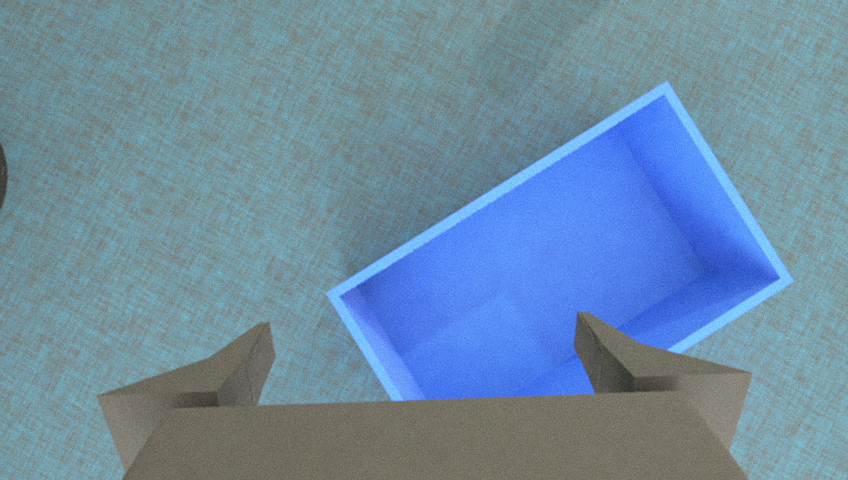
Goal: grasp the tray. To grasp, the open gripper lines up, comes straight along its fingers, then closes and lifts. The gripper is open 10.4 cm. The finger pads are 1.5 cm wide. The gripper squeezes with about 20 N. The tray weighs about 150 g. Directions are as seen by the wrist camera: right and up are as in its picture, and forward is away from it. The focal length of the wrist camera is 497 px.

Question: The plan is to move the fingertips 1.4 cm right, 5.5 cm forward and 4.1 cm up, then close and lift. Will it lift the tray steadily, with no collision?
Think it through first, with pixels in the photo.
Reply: Open fingertips: [339, 225] and [568, 218]
Their height above the table: 4.1 cm
Way in: clear.
The fingers overlap it by 2.2 cm from their tips.
Width at the pads: 4.6 cm
Once gripped, the pads press on it head-on.
Weight: about 150 g
Center of mass: [539, 281]
The pads can hold that.
Answer: Yes.

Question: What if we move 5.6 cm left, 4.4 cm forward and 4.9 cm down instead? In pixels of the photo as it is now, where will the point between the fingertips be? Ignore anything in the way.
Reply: [293, 427]

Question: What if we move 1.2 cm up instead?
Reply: [424, 299]
